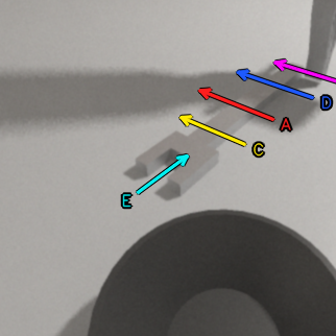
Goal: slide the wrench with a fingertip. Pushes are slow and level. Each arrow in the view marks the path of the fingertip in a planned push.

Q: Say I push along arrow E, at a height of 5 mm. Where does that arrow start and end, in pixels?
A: From (138, 192) to (186, 156)

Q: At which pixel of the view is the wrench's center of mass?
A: (238, 114)

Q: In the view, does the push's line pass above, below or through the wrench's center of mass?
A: Through it

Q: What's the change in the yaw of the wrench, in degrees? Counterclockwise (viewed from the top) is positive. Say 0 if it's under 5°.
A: 0
